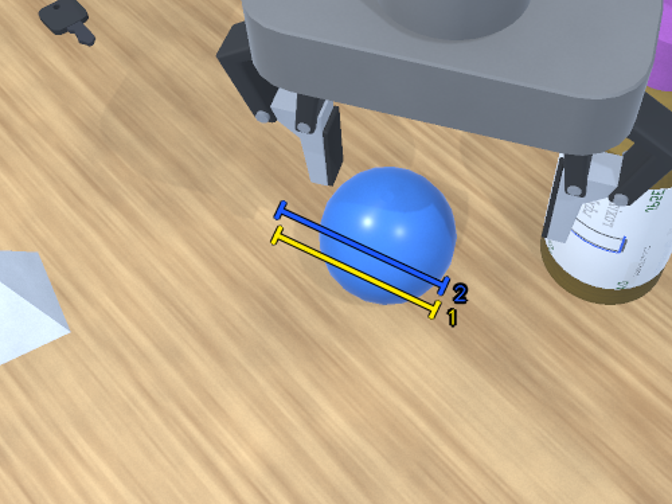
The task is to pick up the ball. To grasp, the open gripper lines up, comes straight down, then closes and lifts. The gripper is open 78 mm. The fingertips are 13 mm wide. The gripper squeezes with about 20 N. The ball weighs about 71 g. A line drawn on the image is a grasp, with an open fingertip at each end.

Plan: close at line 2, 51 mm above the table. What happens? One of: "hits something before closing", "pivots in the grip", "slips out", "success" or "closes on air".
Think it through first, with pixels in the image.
Open fingertips: (280, 210) and (443, 285)
Way in: clear.
The fingers overlap it by 5 mm from their tips.
They meet a corner or a slope.
That's too steep for friction to hold.
Answer: slips out
